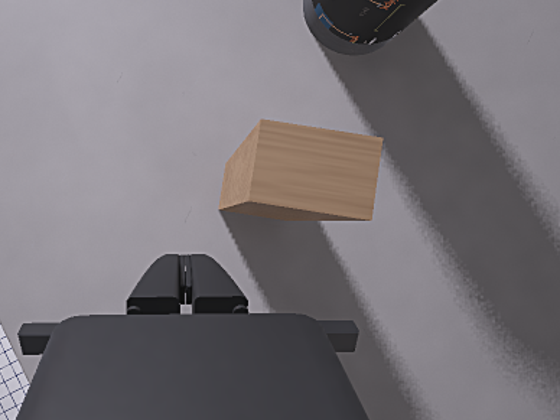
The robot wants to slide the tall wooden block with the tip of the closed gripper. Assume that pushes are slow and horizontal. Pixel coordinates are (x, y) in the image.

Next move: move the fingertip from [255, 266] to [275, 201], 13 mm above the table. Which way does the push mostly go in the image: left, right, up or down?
up

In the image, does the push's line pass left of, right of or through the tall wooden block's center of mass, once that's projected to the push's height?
Right of it

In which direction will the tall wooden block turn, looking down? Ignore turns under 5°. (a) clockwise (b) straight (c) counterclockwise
c
